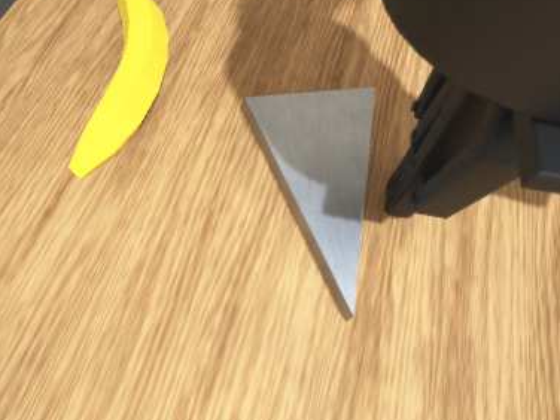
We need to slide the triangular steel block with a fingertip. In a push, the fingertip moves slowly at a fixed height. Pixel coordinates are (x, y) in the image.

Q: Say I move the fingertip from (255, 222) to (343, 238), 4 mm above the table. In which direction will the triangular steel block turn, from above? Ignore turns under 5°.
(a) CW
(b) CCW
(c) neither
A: b
